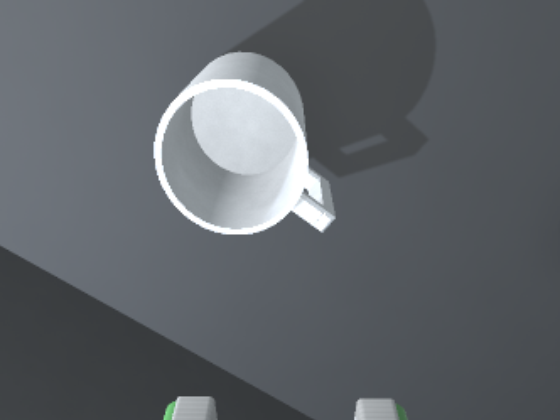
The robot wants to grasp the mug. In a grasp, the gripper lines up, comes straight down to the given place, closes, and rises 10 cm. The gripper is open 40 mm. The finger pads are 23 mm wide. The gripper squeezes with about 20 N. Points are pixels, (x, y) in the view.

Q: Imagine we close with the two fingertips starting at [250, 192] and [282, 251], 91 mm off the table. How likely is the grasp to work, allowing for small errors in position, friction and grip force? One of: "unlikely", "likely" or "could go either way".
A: could go either way
